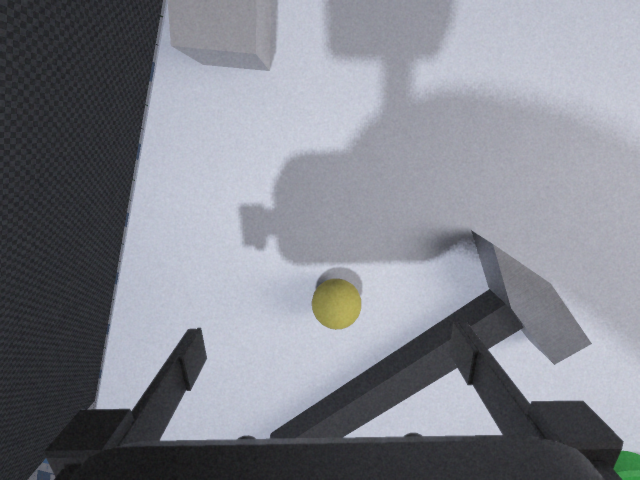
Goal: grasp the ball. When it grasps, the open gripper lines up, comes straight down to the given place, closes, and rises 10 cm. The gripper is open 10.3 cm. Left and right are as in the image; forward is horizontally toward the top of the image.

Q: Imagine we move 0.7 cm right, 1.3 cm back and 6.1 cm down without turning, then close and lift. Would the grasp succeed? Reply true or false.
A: false

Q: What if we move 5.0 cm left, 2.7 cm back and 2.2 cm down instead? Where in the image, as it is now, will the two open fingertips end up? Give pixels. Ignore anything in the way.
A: [131, 358] and [327, 354]

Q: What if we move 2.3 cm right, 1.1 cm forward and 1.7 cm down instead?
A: [264, 299] and [489, 294]
